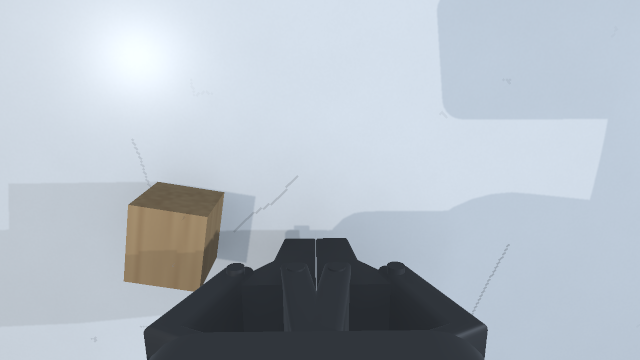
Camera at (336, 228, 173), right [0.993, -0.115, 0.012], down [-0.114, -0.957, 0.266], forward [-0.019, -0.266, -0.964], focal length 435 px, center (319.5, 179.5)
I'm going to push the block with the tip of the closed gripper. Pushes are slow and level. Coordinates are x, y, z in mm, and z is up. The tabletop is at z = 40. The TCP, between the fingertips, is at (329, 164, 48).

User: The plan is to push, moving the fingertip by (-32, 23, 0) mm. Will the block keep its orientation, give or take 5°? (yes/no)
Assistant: no

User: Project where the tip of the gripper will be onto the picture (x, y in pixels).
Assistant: (203, 217)
